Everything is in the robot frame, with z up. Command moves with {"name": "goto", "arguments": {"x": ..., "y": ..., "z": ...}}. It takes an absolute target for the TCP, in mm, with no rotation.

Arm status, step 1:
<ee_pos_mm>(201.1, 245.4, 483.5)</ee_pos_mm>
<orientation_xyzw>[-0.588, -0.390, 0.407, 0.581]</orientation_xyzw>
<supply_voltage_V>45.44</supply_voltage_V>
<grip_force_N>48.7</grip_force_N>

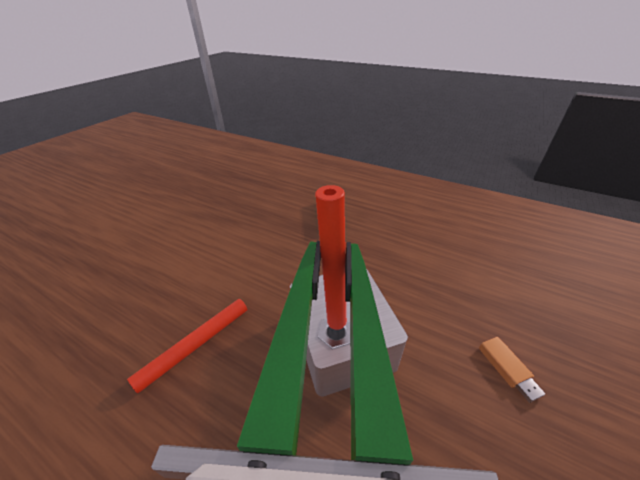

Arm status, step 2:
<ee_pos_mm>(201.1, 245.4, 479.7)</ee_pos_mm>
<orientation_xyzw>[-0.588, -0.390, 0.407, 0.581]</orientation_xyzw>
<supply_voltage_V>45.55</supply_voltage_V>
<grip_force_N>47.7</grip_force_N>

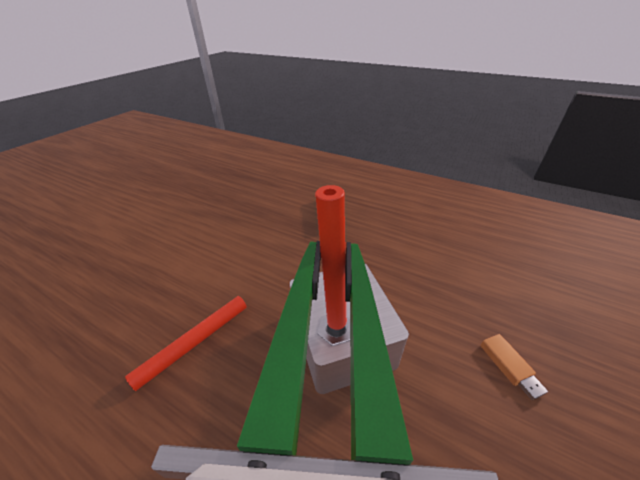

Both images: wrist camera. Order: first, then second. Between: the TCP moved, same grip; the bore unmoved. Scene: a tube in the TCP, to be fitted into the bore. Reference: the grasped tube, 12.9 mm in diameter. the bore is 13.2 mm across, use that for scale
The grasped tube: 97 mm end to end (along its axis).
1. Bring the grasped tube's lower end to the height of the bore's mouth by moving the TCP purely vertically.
{"name": "goto", "arguments": {"x": 201.1, "y": 245.4, "z": 470.3}}

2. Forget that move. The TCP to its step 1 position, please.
{"name": "goto", "arguments": {"x": 201.1, "y": 245.4, "z": 483.5}}
